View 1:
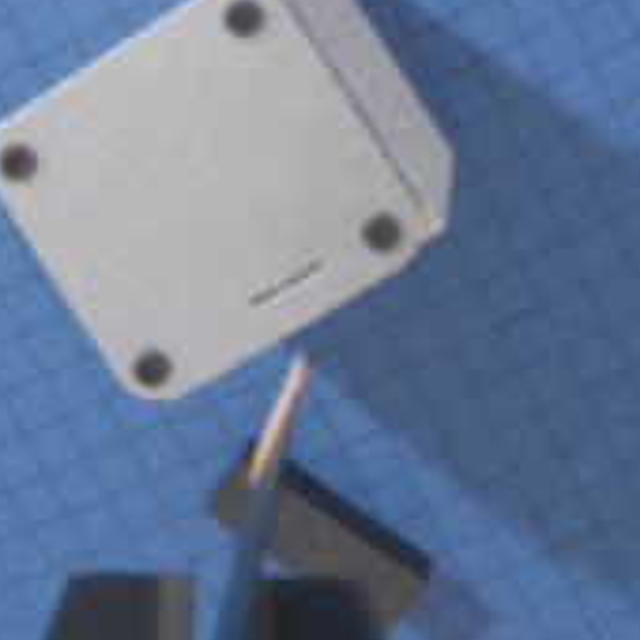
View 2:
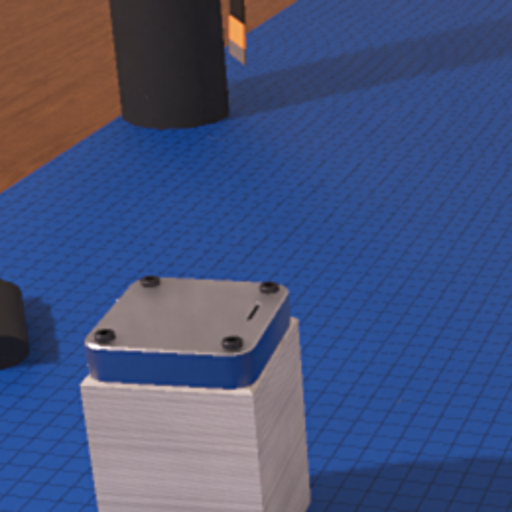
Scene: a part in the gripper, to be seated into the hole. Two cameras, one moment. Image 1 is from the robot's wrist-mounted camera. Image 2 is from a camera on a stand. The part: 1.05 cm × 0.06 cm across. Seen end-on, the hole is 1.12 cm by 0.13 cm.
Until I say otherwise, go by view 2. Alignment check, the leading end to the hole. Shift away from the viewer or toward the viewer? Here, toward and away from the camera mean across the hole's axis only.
toward
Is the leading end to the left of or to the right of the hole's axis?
right
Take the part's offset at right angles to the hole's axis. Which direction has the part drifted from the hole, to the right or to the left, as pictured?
It has drifted to the right.
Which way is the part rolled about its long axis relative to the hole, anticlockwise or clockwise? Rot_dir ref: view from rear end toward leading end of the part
anticlockwise
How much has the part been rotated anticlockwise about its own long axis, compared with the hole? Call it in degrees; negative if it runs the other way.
35
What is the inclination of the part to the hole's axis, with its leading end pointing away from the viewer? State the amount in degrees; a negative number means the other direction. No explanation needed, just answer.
1
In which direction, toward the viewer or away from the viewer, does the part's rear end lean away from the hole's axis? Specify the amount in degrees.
toward, 1°
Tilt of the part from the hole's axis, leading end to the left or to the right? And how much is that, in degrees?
left, 3°
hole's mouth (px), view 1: x=286, y=284
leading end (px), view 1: x=284, y=396
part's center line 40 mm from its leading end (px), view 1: x=238, y=595
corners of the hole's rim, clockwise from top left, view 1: x=249, y=301, x=318, y=260, x=323, y=268, x=254, y=309
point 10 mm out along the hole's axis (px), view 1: x=277, y=304
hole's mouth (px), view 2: x=253, y=311
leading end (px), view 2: x=237, y=59
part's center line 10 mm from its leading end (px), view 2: x=237, y=19
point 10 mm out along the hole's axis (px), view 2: x=250, y=276
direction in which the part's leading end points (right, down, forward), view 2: [-0.08, 0.87, 0.49]
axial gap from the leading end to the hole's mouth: 66 mm
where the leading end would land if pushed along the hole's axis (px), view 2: x=257, y=297
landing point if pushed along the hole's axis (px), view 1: x=340, y=240
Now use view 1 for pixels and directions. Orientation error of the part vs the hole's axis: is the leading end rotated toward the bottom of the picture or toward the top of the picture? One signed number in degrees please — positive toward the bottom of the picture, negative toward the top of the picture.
-3
